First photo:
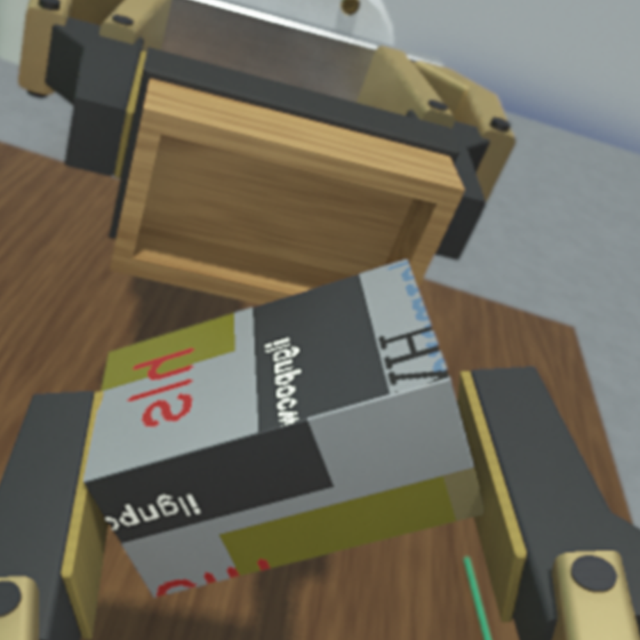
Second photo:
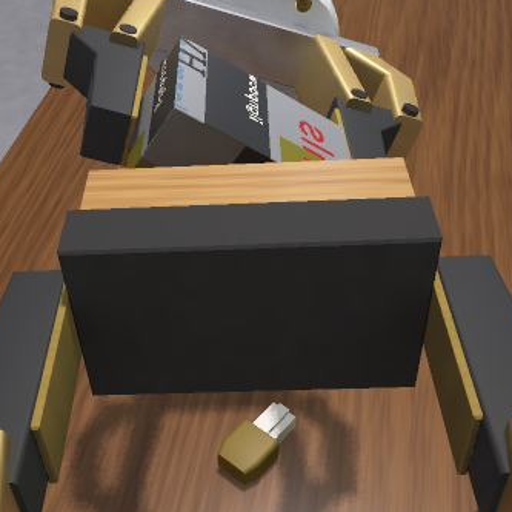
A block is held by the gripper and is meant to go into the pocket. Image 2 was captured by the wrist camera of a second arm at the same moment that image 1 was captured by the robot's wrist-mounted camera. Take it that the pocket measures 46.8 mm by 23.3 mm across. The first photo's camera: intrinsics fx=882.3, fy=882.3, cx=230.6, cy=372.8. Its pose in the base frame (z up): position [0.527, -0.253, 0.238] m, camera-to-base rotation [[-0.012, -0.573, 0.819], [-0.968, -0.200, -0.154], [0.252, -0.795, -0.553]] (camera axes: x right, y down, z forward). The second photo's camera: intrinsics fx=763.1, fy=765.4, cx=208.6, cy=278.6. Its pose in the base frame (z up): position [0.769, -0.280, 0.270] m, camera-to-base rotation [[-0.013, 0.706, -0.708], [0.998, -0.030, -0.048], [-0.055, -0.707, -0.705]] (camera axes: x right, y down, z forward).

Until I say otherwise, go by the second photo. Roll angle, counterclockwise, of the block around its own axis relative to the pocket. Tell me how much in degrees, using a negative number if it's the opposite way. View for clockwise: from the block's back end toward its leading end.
35
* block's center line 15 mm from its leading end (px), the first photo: [282, 427]
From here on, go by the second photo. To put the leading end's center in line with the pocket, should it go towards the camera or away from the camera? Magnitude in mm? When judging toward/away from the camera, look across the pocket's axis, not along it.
9.4 mm towards
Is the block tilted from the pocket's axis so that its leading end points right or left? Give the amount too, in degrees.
0°
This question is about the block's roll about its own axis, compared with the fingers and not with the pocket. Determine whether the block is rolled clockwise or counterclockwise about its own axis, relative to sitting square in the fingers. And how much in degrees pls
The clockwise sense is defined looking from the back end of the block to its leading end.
15° counterclockwise
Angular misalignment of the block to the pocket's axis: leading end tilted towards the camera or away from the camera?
away
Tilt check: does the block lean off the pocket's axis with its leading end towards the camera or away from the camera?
away
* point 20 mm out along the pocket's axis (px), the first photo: [287, 295]
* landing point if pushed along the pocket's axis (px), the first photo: [271, 278]
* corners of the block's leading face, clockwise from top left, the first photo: [109, 351], [406, 258], [440, 381], [165, 459]
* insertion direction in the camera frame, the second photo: [-0.02, 0.67, -0.74]
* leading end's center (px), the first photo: [277, 366]
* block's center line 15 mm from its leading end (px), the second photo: [240, 153]
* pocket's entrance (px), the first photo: [281, 231]
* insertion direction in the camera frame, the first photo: [0.00, -0.62, 0.79]
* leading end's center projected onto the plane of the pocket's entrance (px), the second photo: [242, 271]
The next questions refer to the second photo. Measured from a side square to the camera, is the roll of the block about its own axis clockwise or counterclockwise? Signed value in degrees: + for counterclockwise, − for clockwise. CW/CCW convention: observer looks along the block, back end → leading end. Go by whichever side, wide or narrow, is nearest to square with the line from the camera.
34
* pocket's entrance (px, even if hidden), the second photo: [246, 233]
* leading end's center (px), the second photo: [240, 194]
